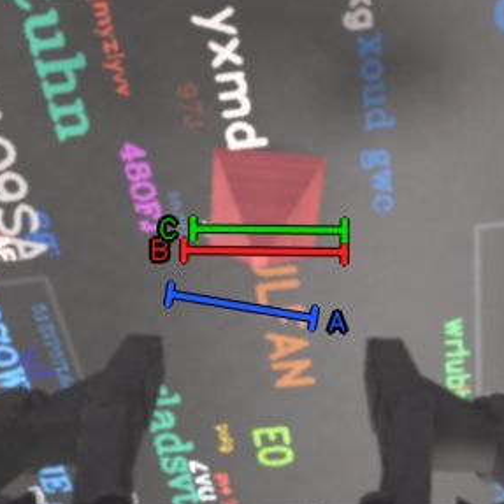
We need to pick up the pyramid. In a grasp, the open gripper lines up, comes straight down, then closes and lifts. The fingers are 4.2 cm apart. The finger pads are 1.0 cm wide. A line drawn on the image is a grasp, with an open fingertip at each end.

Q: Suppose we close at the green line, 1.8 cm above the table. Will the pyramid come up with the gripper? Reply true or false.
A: true
